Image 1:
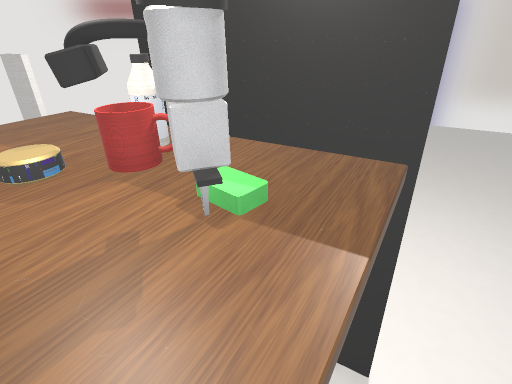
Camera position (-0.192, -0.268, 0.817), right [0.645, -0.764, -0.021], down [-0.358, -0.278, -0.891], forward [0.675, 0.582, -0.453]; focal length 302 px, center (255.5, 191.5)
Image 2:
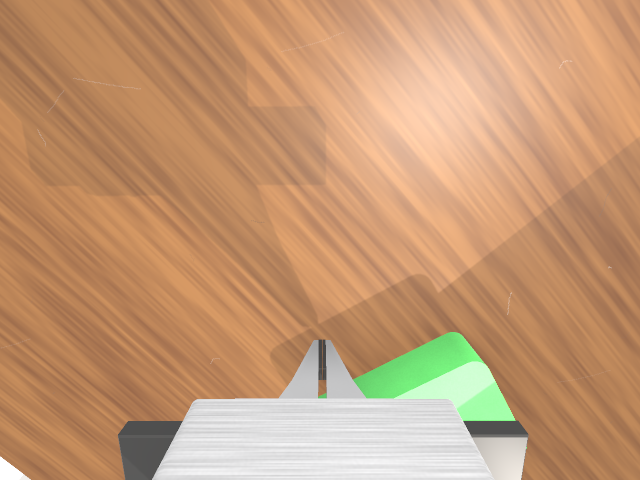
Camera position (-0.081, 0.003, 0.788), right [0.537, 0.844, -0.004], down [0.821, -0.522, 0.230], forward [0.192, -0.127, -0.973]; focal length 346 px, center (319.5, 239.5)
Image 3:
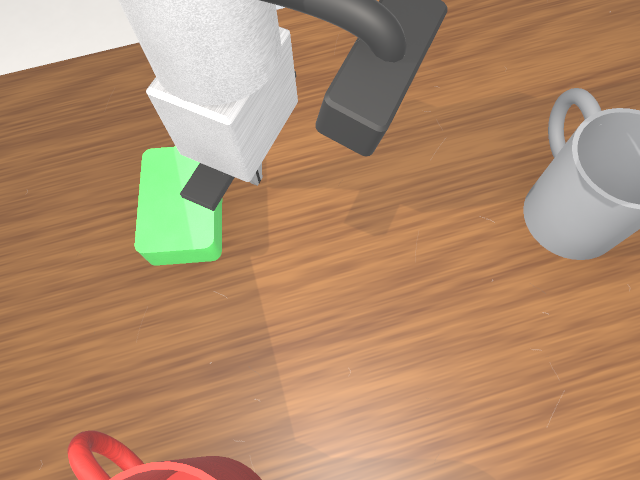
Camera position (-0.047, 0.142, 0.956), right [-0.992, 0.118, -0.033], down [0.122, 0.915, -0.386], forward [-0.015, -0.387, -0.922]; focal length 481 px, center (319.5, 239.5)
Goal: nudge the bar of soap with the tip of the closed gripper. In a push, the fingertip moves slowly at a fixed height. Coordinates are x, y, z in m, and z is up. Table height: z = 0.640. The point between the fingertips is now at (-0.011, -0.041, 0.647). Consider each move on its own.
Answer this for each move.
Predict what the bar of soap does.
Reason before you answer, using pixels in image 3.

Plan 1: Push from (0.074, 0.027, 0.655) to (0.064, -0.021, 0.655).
Center of mass: (181, 204)
Path: (133, 278) to (150, 212)
Looking along the push, its line passes 0.020 m left of the center of mass.
Pushing on the left turns it clockwise.
Answer: It slides, and turns clockwise by about 20° (seen from above).

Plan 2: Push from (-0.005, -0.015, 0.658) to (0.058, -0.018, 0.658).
Center of mass: (181, 204)
Path: (248, 206) to (157, 213)
Looking along the push, its line passes 0.009 m left of the center of mass.
Pushing on the left turns it clockwise.
Answer: It slides, and turns clockwise by about 40° (seen from above).

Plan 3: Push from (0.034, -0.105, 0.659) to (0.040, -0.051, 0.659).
Center of mass: (181, 204)
Path: (189, 107) to (181, 168)
The line of the push goes through the center of mass.
That leaves almost no lever to turn it.
Answer: It slides along with almost no turn.

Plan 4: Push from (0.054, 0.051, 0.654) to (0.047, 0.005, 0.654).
Center of mass: (181, 204)
Path: (164, 310) to (174, 244)
The line of the push goes through the center of mass.
That leaves almost no lever to turn it.
Answer: It slides along with almost no turn.

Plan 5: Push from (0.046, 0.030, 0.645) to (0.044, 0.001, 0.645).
Center of mass: (181, 204)
Path: (181, 283) to (182, 243)
The line of the push goes through the center of mass.
That leaves almost no lever to turn it.
Answer: It slides along with almost no turn.

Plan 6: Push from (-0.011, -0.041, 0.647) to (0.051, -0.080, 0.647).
Center of mass: (181, 204)
Path: (256, 181) to (172, 146)
Looking along the push, its line passes 0.041 m right of the center of mass.
Pushing on the right turns it counterclockwise.
Answer: It slides, and turns counterclockwise by about 35° (seen from above).
